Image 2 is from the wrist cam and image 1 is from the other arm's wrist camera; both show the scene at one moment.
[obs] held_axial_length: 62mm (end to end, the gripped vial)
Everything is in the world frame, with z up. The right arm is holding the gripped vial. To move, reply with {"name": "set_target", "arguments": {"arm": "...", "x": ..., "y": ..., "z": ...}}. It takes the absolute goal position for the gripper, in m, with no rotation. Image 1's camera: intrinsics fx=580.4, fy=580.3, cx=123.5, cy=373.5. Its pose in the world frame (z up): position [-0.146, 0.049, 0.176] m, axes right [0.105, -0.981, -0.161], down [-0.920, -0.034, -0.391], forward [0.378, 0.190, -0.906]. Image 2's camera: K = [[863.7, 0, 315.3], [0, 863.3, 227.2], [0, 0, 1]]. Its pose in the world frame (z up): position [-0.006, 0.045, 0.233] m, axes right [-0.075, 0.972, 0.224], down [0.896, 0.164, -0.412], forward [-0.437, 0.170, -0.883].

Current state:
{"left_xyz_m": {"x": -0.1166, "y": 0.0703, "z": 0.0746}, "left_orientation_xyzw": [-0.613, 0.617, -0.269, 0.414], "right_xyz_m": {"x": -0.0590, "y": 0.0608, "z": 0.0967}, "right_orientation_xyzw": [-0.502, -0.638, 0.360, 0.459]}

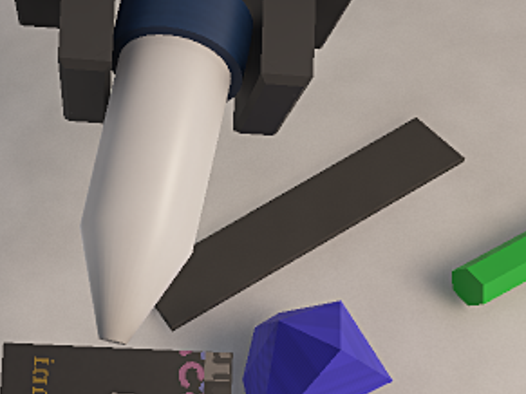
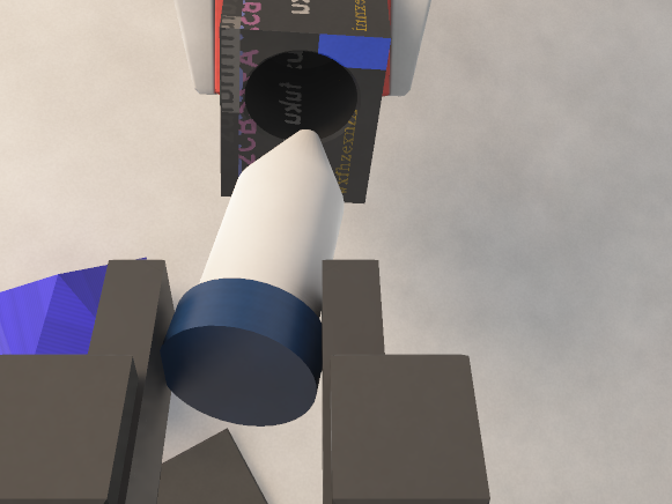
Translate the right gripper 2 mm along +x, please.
{"name": "set_target", "arguments": {"arm": "right", "x": -0.0570, "y": 0.0608, "z": 0.0967}}

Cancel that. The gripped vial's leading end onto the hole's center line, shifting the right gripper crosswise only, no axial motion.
{"name": "set_target", "arguments": {"arm": "right", "x": -0.0611, "y": 0.0579, "z": 0.1030}}
